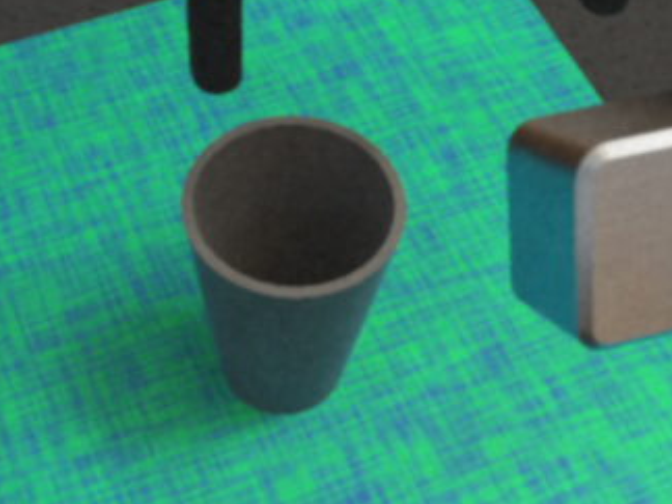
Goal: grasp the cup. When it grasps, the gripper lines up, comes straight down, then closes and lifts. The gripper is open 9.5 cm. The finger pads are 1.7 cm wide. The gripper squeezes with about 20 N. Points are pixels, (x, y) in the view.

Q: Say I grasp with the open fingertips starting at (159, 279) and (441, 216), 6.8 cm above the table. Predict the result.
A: It's held firmly, and lifts cleanly.
